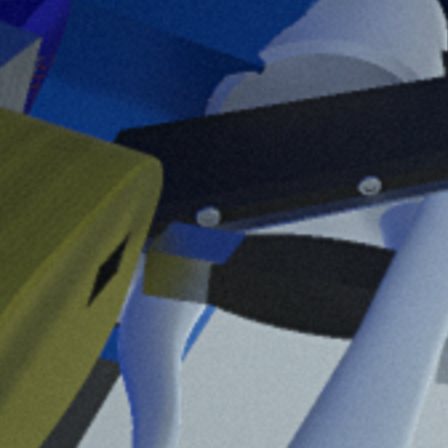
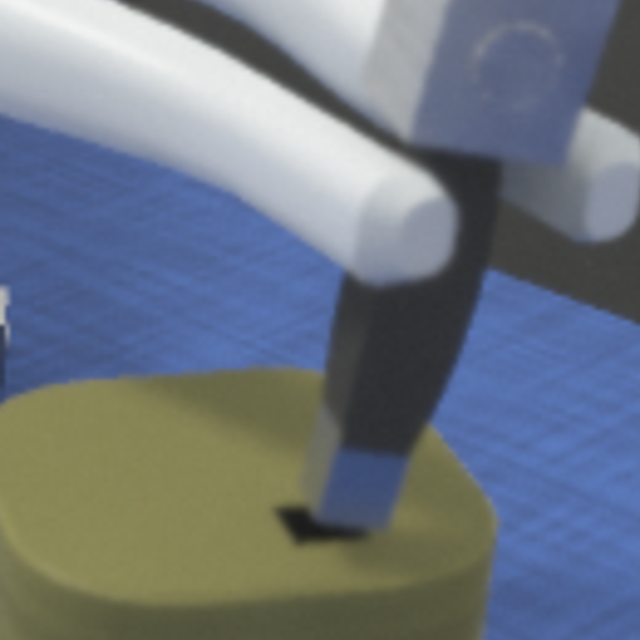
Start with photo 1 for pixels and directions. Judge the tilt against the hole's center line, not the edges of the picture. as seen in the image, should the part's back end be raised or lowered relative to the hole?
it should be lowered.

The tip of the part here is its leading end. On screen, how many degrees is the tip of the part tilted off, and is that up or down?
8°, down

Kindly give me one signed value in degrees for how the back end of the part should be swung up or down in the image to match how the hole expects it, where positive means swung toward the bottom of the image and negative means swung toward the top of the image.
+8°

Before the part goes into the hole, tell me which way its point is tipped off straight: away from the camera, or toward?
Away

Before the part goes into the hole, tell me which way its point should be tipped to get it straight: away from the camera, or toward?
Toward

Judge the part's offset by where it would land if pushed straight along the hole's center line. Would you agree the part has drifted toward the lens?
No

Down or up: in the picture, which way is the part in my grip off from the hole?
up

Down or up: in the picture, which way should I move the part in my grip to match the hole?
down
